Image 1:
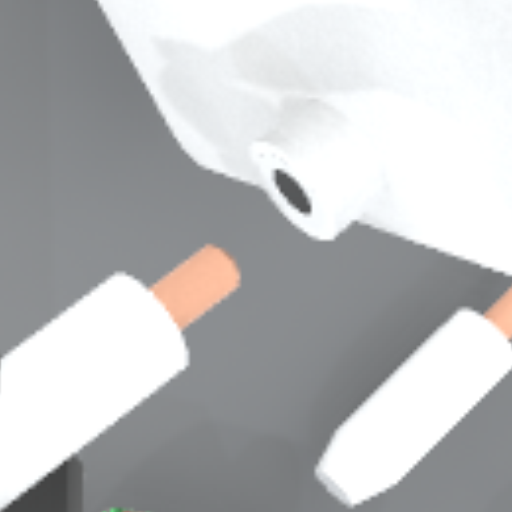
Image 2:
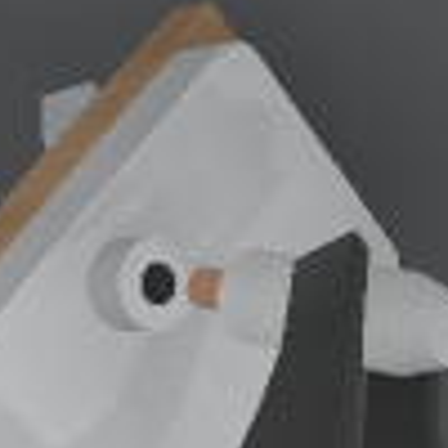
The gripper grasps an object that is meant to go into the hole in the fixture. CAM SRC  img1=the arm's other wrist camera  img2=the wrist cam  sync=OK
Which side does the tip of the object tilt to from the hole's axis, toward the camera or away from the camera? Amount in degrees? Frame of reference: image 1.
Away, 7°
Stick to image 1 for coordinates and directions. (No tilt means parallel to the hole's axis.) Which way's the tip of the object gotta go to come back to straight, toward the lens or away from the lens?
Toward
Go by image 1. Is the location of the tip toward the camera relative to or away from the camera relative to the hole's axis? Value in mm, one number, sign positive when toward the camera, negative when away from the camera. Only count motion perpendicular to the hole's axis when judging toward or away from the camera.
0.8
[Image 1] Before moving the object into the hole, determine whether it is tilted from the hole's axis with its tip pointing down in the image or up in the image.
Down
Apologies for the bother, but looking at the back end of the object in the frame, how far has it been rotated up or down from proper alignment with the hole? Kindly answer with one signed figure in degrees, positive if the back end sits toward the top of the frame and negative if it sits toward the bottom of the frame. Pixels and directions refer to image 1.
+2°
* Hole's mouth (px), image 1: (292, 191)
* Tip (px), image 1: (227, 262)
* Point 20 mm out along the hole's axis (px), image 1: (151, 308)
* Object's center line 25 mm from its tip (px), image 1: (45, 400)
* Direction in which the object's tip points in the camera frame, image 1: [0.77, -0.59, 0.26]
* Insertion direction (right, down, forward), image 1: [0.76, -0.64, 0.14]
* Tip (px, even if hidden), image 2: (199, 286)
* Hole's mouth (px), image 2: (158, 283)
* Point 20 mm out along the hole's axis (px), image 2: (253, 281)
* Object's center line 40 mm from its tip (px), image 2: (423, 326)
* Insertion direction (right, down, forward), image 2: [-0.73, 0.00, 0.68]
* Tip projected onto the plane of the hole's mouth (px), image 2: (149, 287)
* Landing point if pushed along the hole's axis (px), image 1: (302, 199)
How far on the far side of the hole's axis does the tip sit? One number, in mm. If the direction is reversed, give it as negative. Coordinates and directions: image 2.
-1.5
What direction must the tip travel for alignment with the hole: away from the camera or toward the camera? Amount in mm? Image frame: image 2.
Away, 1.5 mm
